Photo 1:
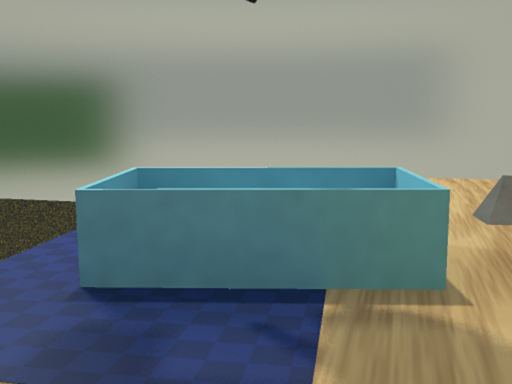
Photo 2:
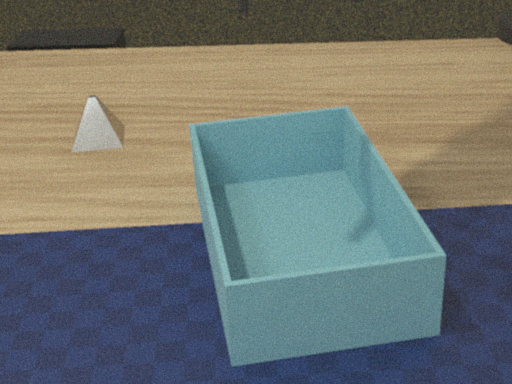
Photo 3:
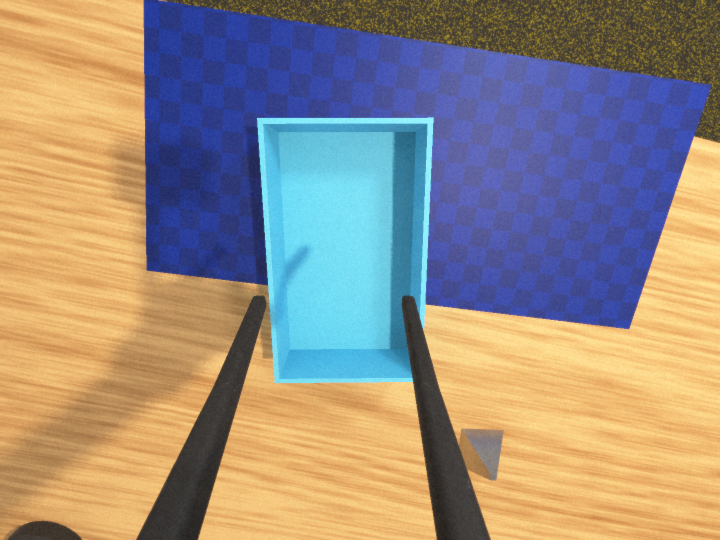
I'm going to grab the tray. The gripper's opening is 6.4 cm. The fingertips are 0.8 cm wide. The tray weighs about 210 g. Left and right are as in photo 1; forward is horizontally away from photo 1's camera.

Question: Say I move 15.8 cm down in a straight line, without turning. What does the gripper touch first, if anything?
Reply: Nothing
